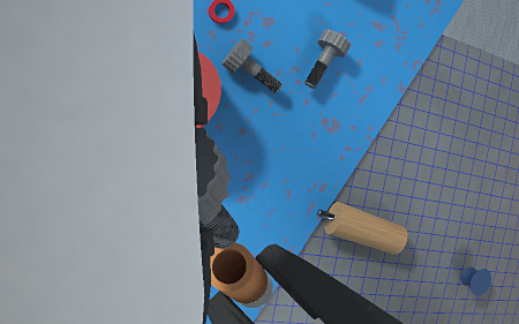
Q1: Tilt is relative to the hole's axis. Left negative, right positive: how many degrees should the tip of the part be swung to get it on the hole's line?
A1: -3°

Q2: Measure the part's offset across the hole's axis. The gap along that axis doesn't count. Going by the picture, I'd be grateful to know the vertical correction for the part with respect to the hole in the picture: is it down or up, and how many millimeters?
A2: Down, 8 mm

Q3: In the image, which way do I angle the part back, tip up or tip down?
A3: Tip up

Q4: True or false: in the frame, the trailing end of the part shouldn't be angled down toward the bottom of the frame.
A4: False
